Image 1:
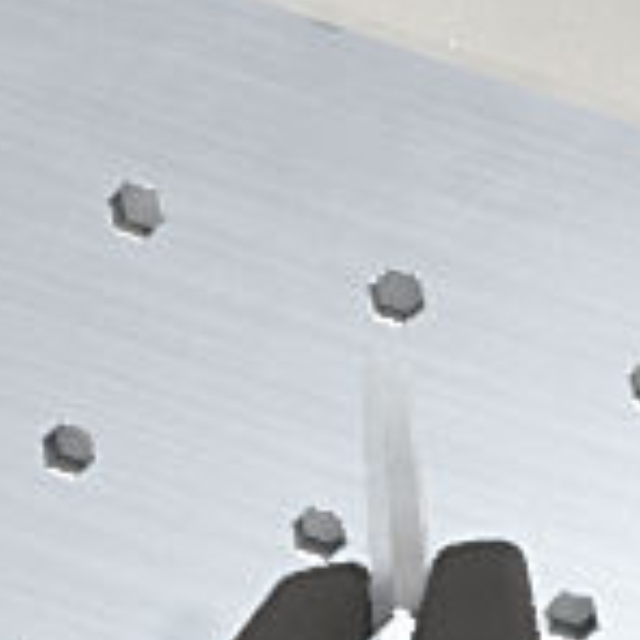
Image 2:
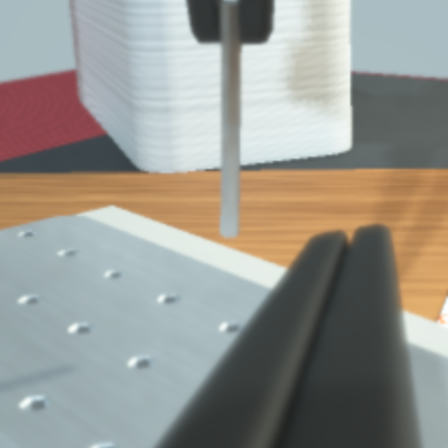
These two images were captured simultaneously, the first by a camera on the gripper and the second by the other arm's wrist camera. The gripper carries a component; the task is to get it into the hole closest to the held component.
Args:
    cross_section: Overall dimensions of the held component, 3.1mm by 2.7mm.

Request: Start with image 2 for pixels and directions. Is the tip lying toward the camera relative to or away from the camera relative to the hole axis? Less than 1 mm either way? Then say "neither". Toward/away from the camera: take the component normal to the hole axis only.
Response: Toward
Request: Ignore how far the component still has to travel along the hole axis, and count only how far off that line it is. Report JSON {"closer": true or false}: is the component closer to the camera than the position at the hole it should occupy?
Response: {"closer": true}
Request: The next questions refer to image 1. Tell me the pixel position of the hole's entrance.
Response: x=395, y=296
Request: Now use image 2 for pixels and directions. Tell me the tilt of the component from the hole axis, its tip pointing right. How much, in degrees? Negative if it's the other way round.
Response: -3.4
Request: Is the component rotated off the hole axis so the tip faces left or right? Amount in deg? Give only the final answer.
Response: 3.4° left
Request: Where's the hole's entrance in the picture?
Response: x=233, y=327
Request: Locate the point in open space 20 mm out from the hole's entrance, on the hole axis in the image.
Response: x=226, y=212
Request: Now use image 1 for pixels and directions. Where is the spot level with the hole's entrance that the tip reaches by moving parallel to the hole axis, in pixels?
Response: x=412, y=312
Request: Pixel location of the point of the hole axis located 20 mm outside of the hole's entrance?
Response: x=360, y=369
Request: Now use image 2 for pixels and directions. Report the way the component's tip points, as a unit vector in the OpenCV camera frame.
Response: [-0.05, 0.90, 0.42]
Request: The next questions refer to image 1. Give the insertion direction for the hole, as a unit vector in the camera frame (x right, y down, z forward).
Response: [0.12, -0.31, 0.94]
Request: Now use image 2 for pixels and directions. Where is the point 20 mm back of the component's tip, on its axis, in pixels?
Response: x=230, y=114
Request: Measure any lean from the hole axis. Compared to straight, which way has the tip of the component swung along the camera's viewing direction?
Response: Away from the camera
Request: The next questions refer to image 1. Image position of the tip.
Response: x=385, y=374
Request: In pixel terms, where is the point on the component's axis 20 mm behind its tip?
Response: x=395, y=498
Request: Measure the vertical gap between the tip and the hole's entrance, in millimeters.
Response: 17
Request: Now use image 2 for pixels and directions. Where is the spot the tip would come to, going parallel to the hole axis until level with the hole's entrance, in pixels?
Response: x=235, y=331
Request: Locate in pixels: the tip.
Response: x=229, y=234
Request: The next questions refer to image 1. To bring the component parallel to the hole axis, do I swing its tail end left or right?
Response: Left
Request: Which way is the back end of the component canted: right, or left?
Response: It's canted right.
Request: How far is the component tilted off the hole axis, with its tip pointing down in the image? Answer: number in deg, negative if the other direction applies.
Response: -4.6
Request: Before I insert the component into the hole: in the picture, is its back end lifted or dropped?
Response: Dropped
